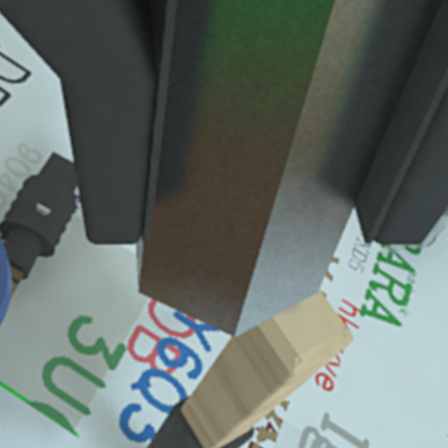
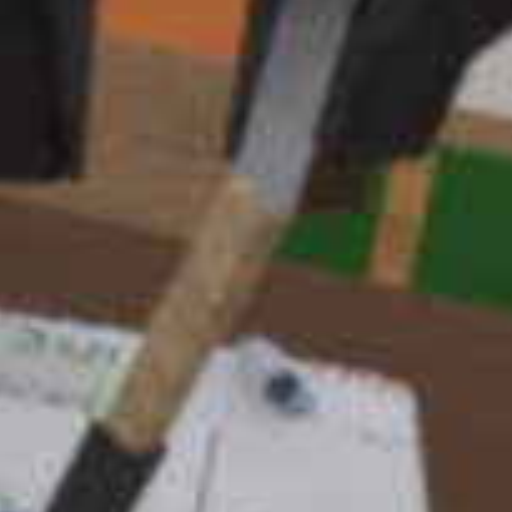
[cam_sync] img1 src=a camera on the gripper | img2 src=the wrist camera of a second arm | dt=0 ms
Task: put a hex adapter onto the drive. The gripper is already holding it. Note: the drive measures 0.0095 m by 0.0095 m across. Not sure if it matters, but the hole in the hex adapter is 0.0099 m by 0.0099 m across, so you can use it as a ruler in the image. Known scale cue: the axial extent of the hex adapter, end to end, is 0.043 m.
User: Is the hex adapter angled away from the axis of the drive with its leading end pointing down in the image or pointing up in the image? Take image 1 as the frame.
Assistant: down
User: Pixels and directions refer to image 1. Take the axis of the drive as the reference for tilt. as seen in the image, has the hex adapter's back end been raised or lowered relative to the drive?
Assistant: it's been raised.
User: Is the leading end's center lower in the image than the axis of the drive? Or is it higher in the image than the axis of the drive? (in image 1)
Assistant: higher
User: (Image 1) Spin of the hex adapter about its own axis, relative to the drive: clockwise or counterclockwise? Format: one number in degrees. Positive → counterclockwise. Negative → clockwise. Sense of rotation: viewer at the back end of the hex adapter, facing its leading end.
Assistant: -29
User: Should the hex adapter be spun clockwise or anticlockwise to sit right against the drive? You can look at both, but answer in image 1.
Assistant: anticlockwise
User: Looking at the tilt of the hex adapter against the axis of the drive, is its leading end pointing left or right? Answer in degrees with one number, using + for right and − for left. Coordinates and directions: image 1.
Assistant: +2
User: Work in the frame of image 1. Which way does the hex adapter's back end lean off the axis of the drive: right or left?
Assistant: left
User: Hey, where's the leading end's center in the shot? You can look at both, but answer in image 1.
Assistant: (221, 252)
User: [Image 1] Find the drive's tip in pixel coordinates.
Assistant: (305, 320)
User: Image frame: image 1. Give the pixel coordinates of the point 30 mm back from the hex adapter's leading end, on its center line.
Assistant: (275, 24)
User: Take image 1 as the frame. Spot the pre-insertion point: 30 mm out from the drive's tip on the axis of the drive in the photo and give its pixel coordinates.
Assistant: (411, 206)
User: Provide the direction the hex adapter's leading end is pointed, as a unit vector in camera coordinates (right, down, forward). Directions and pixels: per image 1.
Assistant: [0.00, 0.62, 0.79]
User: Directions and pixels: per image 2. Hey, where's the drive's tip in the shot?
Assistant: (266, 186)
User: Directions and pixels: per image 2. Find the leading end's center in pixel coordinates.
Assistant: (301, 174)
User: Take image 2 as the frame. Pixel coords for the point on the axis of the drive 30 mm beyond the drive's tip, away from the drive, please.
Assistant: (351, 30)
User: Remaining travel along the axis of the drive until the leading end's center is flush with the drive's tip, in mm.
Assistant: 10.5 mm
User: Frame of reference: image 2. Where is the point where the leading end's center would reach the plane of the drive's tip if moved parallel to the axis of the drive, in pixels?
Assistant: (271, 229)
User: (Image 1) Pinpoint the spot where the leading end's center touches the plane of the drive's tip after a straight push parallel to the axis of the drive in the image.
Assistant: (204, 287)
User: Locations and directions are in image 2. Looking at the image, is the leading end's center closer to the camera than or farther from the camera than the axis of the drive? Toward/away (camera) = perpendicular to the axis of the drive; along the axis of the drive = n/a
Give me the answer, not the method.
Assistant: closer
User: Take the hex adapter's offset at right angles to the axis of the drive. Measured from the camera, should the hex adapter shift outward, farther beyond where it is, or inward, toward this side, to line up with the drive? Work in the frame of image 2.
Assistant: Outward
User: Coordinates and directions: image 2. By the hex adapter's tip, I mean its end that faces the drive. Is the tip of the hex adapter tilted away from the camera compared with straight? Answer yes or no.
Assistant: yes
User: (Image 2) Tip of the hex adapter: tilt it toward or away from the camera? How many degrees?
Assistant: Toward, 10°
